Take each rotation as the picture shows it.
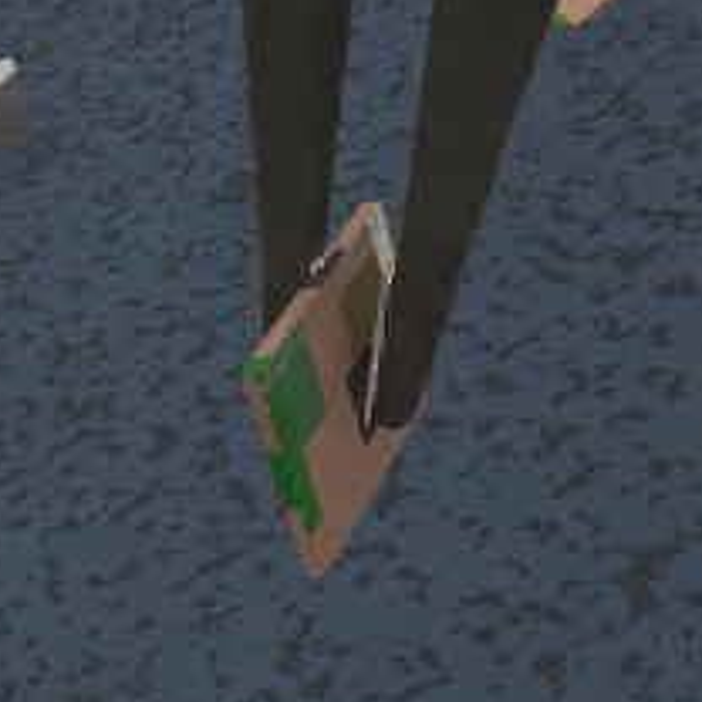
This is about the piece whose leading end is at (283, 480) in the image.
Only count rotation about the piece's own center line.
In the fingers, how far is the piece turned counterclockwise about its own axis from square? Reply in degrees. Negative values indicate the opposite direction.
19
